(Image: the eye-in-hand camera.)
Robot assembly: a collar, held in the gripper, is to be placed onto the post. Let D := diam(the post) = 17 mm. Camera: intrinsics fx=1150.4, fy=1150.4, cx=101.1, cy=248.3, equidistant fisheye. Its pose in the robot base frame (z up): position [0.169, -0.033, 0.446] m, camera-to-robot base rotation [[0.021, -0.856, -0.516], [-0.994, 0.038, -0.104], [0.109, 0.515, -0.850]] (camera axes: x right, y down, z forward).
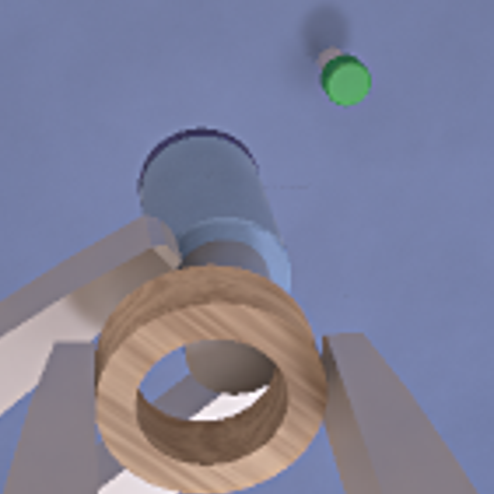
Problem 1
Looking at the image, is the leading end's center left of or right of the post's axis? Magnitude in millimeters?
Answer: left, 5.5 mm
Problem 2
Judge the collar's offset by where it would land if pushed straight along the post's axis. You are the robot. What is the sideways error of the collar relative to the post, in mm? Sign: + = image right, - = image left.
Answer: -5.5 mm
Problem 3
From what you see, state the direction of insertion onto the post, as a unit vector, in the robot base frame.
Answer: [-0.07, -0.09, -0.99]
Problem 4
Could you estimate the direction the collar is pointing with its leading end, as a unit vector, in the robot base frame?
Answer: [-0.07, -0.09, -0.99]
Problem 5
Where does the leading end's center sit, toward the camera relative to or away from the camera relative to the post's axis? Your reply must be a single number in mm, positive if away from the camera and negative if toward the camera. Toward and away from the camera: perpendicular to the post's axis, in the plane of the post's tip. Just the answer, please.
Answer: 0.5
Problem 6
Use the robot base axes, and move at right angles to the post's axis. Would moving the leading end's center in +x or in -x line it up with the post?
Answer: +x
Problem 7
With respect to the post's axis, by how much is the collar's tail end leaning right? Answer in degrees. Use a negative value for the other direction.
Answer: 0
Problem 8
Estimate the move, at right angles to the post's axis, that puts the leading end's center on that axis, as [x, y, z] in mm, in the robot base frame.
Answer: [1.8, -5.2, 0.3]
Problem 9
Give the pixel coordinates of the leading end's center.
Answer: (205, 362)
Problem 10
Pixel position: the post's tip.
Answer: (238, 351)
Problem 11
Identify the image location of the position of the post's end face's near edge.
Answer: (229, 306)
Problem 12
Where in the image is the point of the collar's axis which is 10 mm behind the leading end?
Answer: (211, 397)
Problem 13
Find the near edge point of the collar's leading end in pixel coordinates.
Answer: (184, 267)
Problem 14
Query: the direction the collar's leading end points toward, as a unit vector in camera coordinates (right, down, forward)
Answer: [-0.02, -0.46, 0.89]
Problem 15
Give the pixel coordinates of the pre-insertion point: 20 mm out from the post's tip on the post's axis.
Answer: (255, 424)
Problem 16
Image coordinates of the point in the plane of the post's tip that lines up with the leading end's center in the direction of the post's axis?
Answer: (204, 361)
